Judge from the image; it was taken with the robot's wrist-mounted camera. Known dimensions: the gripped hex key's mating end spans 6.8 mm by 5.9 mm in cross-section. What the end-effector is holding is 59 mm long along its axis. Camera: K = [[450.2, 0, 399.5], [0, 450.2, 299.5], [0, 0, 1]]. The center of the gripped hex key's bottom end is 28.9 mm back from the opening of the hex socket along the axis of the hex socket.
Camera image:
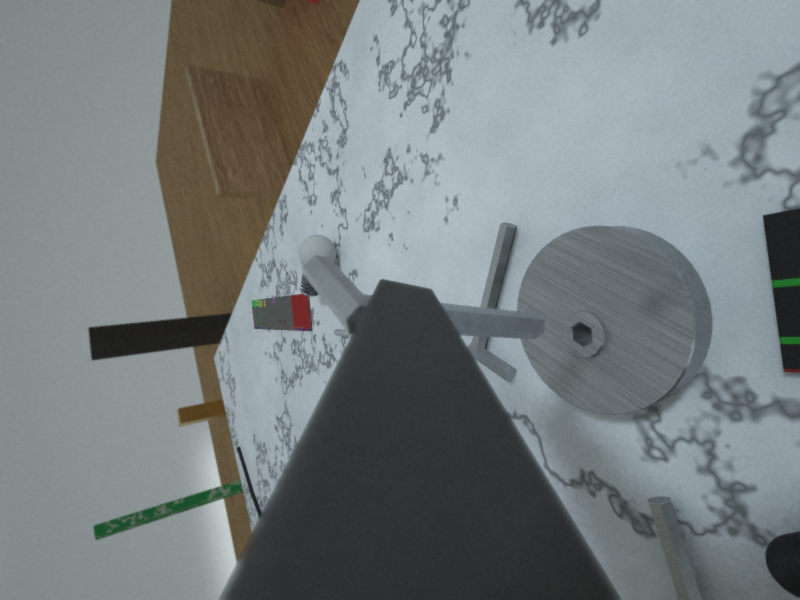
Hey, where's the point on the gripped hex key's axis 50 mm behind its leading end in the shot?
(377, 313)
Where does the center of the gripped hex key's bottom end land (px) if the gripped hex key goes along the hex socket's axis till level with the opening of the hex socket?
(597, 314)
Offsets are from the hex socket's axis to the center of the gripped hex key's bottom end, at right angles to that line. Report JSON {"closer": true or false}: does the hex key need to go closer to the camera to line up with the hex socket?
{"closer": false}
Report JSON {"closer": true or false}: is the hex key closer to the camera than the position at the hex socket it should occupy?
{"closer": true}
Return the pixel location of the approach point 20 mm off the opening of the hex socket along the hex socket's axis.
(540, 344)
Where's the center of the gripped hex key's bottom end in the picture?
(536, 326)
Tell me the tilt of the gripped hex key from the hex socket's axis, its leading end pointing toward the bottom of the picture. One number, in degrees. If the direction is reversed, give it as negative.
9
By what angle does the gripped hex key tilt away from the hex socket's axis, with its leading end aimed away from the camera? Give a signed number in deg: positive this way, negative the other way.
3
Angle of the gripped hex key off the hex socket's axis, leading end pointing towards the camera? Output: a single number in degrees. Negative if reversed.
-3
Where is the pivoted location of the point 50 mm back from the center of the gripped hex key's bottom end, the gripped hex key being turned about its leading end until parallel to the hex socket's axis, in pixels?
(374, 356)
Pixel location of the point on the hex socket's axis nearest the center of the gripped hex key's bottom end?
(519, 348)
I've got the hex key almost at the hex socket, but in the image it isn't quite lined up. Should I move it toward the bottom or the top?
bottom
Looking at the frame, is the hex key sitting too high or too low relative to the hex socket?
Too high
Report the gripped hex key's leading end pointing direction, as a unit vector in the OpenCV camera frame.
[0.80, 0.09, 0.59]
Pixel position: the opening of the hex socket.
(581, 335)
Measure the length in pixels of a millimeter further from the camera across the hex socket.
2.9
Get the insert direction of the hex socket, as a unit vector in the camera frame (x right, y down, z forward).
[0.81, -0.08, 0.58]
